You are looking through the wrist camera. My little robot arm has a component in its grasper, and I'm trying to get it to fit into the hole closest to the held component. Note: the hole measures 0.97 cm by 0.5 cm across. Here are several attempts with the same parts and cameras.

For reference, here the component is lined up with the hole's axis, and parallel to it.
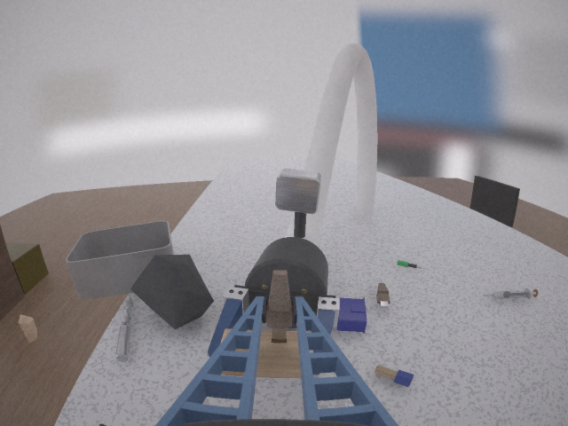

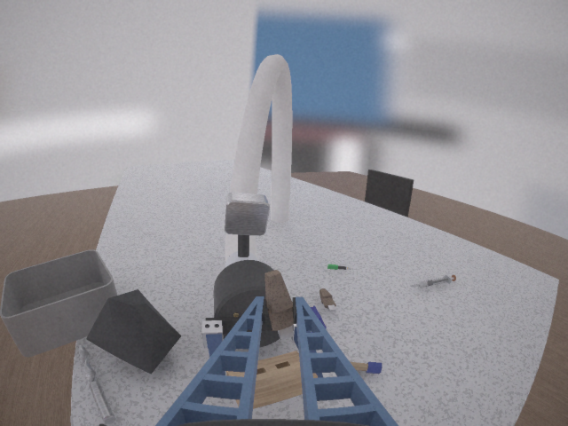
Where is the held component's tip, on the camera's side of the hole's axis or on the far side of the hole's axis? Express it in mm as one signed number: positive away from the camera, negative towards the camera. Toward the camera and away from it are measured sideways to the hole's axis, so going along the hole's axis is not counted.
-4
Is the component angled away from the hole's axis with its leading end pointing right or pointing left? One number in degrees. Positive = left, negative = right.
-11

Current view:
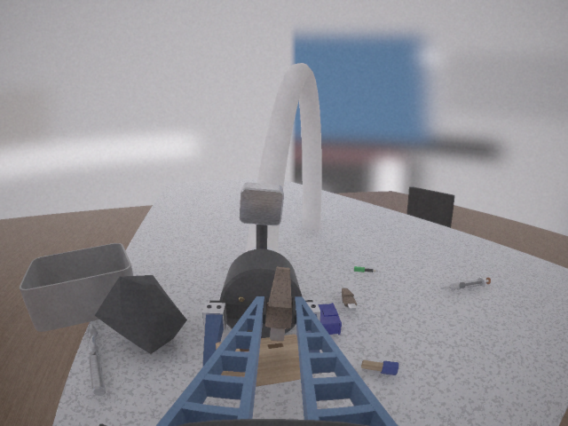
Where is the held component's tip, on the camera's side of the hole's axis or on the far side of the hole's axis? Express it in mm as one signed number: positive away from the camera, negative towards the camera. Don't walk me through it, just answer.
-3
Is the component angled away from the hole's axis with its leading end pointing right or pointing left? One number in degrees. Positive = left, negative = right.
+5
